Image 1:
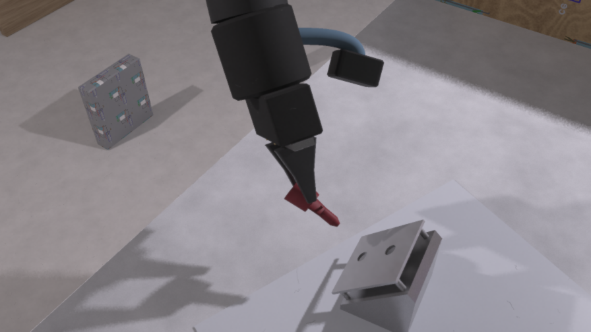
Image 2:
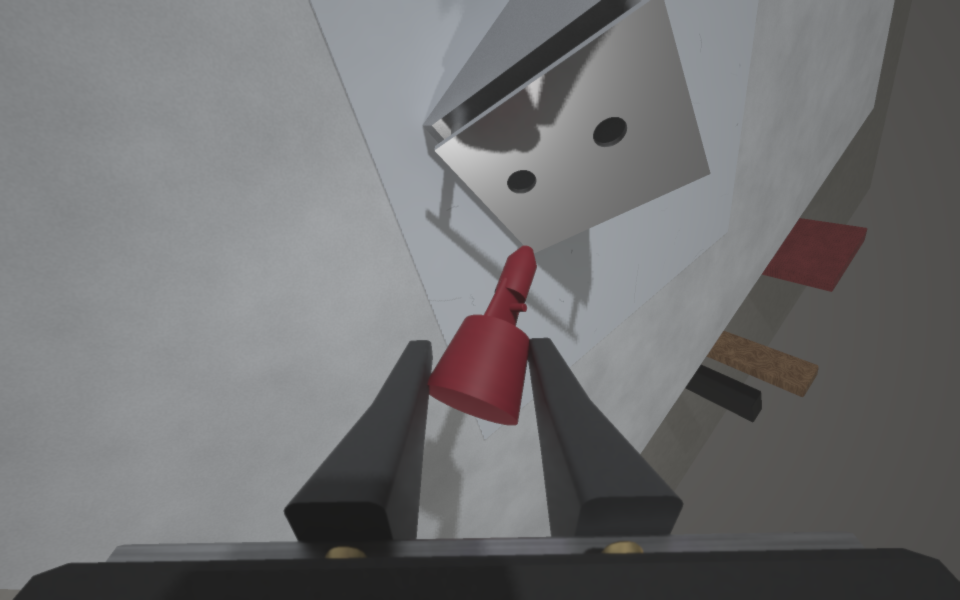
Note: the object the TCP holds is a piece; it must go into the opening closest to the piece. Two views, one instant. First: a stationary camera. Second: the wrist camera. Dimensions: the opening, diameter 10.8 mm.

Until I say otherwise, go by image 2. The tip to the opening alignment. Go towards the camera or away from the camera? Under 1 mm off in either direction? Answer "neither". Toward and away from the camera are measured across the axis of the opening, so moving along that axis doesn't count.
away
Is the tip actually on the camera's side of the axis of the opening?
yes
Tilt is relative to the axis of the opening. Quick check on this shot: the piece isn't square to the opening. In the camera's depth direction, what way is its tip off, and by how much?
Toward the camera, 3°
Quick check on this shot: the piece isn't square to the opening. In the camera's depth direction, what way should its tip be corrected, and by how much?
Away from the camera, 3°
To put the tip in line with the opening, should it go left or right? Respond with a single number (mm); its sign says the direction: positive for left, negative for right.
-1
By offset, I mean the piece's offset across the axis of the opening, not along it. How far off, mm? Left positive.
1 mm
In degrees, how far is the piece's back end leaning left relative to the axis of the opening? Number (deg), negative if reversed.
22
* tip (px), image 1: (338, 225)
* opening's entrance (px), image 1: (362, 256)
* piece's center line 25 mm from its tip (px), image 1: (316, 206)
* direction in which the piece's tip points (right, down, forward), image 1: [0.77, 0.63, -0.09]
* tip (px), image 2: (526, 249)
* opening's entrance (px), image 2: (521, 182)
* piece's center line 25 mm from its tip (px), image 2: (501, 319)
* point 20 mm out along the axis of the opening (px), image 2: (526, 221)
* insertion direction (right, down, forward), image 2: [-0.01, -0.83, 0.56]
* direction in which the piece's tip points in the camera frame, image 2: [0.34, -0.84, 0.42]
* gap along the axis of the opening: 36 mm
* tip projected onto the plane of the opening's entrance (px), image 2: (518, 174)
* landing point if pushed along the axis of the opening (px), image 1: (364, 253)
